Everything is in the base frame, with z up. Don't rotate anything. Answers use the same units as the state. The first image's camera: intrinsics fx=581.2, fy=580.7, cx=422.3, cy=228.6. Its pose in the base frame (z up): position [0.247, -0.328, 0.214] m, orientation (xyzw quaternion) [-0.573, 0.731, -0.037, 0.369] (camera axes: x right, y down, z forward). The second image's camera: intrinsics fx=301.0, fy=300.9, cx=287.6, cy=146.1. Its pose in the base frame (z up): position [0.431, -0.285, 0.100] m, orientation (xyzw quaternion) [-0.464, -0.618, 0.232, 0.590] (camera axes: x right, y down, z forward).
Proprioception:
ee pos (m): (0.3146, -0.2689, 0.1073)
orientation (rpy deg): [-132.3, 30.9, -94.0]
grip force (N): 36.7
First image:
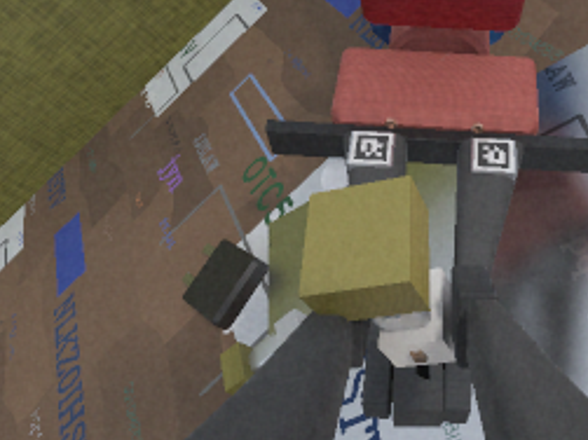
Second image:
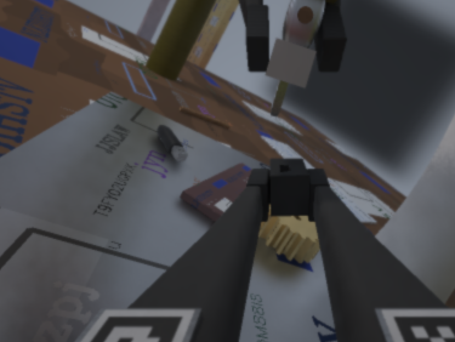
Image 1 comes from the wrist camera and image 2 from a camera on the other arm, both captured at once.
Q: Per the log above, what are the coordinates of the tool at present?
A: (0.3146, -0.2689, 0.1073)
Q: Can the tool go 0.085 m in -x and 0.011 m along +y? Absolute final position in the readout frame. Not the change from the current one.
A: (0.2296, -0.2579, 0.1073)
